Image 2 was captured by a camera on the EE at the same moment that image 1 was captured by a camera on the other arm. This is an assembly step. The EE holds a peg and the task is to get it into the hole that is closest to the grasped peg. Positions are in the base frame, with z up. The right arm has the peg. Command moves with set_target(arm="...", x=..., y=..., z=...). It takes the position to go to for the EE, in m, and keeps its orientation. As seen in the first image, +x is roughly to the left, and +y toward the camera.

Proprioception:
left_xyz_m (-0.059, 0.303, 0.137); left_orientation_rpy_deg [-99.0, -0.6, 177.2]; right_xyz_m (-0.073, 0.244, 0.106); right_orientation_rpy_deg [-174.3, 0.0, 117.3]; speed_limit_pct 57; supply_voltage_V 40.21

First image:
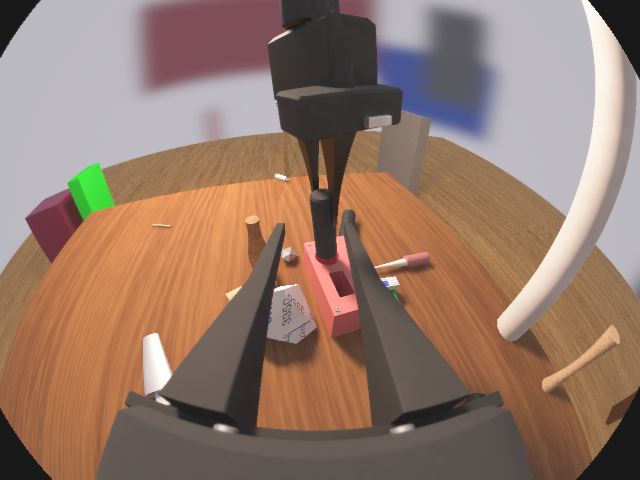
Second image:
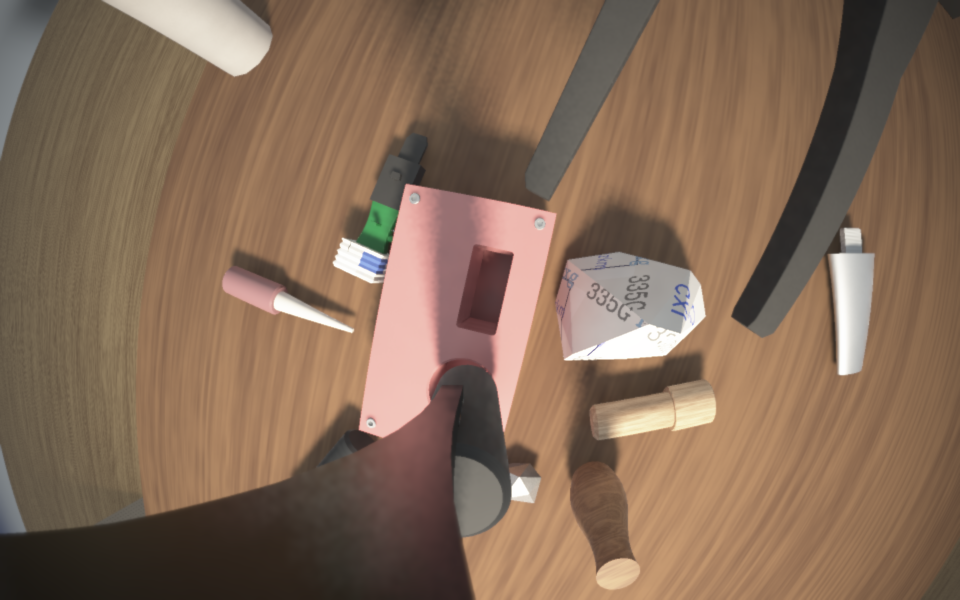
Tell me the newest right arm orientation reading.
[-174.3, 0.0, 117.3]

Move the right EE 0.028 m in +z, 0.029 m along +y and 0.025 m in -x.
set_target(arm="right", x=-0.098, y=0.273, z=0.134)
